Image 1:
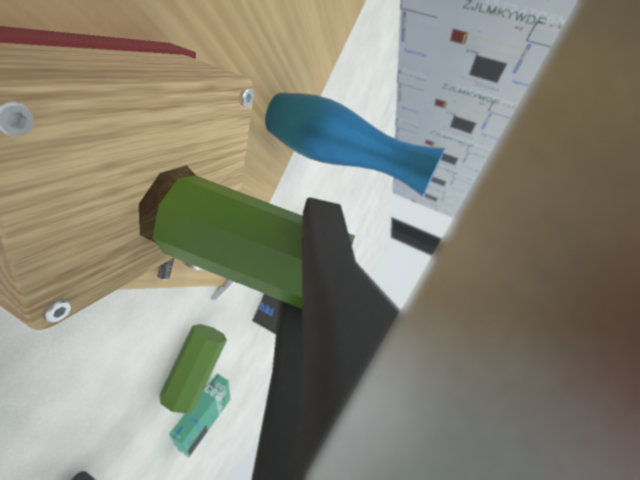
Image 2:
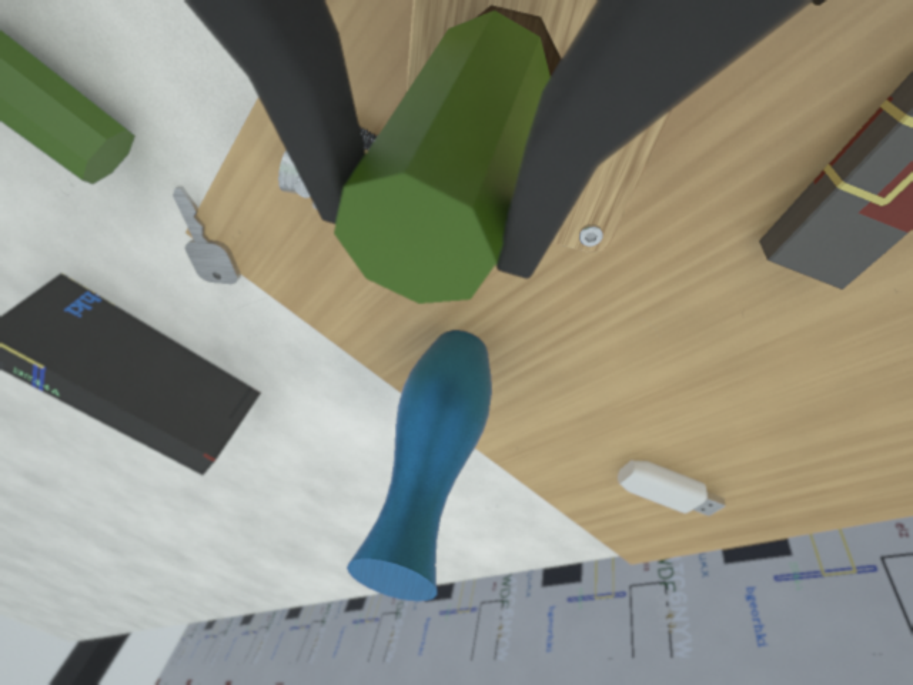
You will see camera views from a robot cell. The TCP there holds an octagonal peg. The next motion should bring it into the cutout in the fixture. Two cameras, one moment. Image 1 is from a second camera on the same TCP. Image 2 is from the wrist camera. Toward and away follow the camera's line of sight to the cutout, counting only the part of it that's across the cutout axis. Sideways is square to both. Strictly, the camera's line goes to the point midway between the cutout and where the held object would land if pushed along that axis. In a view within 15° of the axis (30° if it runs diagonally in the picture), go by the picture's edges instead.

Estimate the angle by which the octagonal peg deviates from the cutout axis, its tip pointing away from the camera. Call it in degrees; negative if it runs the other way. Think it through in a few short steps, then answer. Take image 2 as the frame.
Tip at (491, 80)
30 mm back along its center line: (450, 167)
If it were straight, that would be at (460, 135)
The difference has a component of 34.0 px further from the camera
At about 5.96 px/mm, that's 34.0 / 5.96 = 5.7 mm
Its rear end leans asin(5.7 / 30) = 11° that way, so its tip points nearer to the camera
Answer: -11
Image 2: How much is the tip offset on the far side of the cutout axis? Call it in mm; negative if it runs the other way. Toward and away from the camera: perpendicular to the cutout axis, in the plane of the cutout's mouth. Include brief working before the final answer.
Image 2: tip at (491, 80), cutout at (501, 77)
Image 1: tip at (180, 214), cutout at (172, 205)
Let g be the gap along the axis, d the offset away from image 2's camera, and s the offset to the right in image 2
s ≈ -1.5 mm
In image 2 it looks 1.4 mm out along the axis: 0.28 g + 0.96 d + 0.02 s = 1.4
In image 1 it looks 2.7 mm out along the axis: 0.79 g + 0.57 d - 0.21 s = 2.7
Solving: g = 2.5 mm, d = 0.8 mm
Answer: +0.8
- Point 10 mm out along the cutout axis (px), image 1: (200, 219)
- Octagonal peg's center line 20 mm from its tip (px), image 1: (242, 238)
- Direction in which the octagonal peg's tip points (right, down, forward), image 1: [-0.93, -0.35, 0.08]
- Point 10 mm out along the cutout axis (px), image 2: (493, 92)
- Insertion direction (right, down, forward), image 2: [0.22, -0.67, 0.71]
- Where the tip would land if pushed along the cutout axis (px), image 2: (493, 77)
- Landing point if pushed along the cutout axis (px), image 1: (173, 210)
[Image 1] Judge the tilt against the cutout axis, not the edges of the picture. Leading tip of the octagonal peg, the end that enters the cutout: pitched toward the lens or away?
Toward the lens
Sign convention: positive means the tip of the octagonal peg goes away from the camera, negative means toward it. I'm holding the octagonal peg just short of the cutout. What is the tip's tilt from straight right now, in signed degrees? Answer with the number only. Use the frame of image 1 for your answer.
-10
